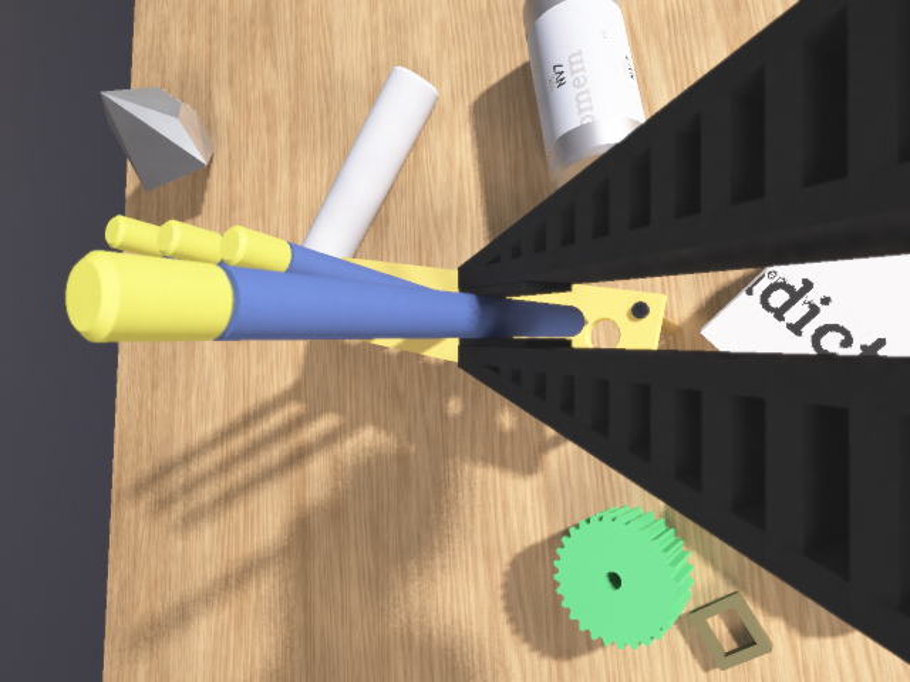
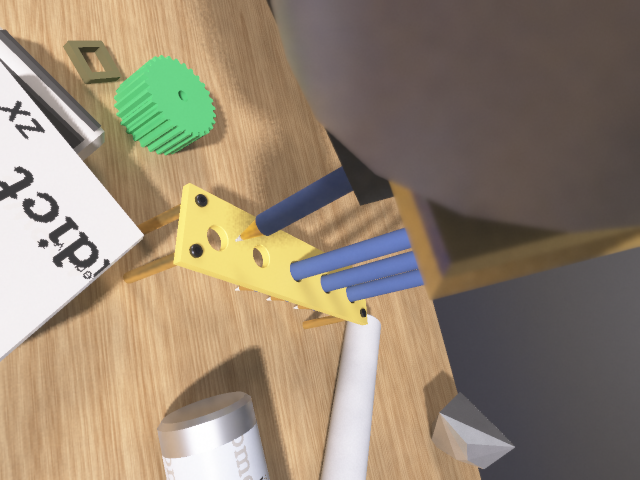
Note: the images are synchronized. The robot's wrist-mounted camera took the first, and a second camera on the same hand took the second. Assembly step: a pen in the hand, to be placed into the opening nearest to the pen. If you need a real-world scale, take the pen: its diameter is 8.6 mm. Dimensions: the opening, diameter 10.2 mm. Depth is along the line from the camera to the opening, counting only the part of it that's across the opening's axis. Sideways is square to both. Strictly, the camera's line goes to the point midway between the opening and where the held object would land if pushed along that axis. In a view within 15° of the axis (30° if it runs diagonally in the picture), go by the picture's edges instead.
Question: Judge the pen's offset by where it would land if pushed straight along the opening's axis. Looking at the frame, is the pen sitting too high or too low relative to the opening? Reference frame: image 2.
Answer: Too low

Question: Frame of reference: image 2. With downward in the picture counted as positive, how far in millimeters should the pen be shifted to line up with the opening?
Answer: -3.5 mm

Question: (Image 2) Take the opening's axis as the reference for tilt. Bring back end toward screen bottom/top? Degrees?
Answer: Toward screen bottom, 6°

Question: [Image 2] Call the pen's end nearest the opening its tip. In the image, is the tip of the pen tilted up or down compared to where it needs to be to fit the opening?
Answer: down

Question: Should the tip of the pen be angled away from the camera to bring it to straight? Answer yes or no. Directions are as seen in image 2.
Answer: yes

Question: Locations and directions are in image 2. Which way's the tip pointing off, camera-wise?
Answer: Toward the camera.

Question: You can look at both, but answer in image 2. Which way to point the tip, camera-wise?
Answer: Away from the camera.
